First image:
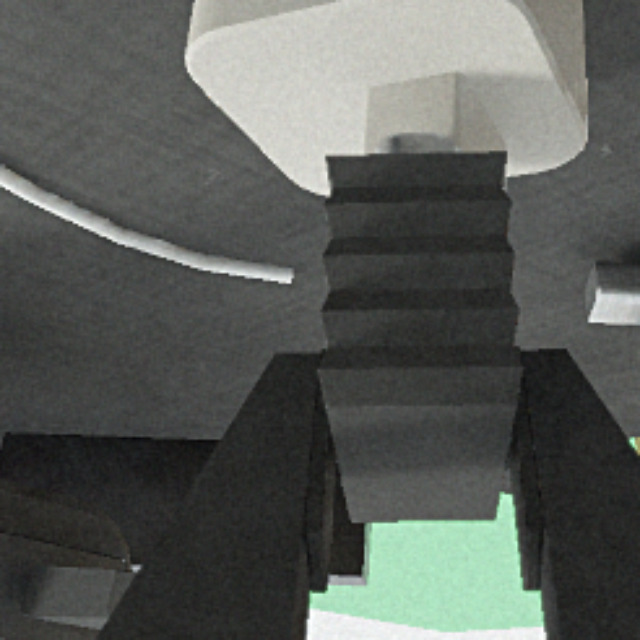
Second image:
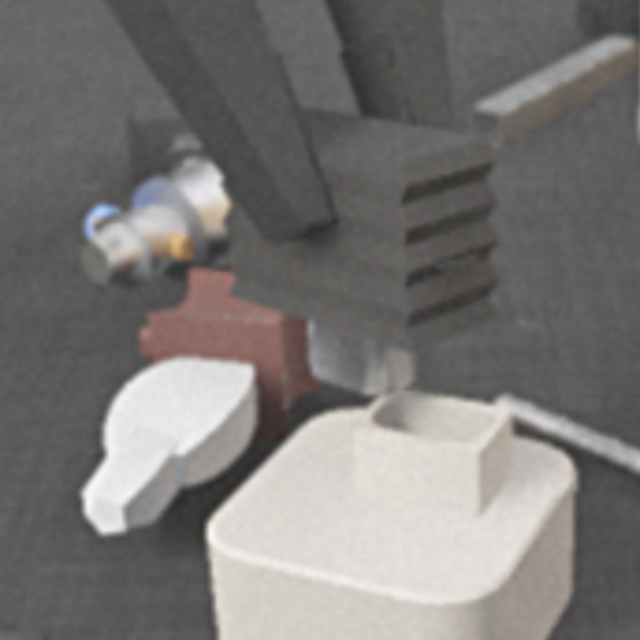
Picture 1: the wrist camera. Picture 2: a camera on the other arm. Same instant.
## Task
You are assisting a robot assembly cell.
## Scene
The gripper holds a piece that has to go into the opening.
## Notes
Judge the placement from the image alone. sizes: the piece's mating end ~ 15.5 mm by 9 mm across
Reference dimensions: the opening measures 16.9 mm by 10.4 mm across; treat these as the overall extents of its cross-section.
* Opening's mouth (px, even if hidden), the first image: [436, 190]
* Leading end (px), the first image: [416, 169]
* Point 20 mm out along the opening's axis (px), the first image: [430, 340]
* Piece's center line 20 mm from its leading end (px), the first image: [419, 326]
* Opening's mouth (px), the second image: [432, 418]
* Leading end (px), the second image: [363, 376]
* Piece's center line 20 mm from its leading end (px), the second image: [356, 242]
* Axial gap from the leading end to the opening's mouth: 3.5 mm
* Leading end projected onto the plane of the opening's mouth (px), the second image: [364, 398]
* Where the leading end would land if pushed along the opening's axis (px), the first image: [417, 143]
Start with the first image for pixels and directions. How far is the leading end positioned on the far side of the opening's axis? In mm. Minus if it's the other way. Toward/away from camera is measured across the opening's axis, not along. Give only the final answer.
-11.4
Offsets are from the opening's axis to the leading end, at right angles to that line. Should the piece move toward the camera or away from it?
away
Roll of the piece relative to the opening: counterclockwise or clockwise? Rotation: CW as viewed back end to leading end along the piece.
Clockwise
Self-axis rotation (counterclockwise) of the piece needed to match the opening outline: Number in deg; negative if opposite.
+20.5
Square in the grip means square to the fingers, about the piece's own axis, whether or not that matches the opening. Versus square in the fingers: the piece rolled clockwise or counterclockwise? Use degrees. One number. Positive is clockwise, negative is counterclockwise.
0.0
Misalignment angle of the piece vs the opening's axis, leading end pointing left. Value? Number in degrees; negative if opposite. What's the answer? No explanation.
+3.3
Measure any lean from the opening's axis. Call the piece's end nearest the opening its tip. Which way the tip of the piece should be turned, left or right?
It should be turned to the right.
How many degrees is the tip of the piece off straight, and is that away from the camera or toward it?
4.4°, away from the camera
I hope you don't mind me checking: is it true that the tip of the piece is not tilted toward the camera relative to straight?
Yes
